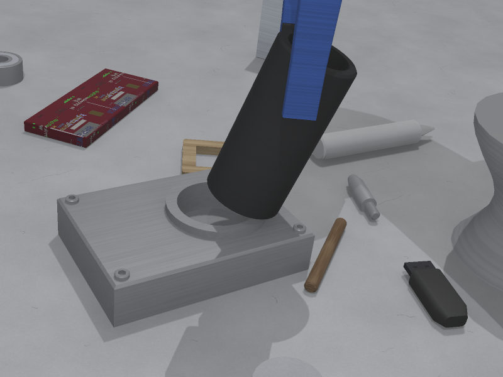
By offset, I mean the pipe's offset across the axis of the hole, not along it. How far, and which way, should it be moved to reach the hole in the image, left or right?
11.9 mm left
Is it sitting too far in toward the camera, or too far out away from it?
Too far out away from it
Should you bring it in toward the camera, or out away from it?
In toward the camera
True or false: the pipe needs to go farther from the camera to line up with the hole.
False
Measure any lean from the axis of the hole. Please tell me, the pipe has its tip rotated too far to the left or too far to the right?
Too far to the left.
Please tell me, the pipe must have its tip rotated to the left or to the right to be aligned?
To the right.
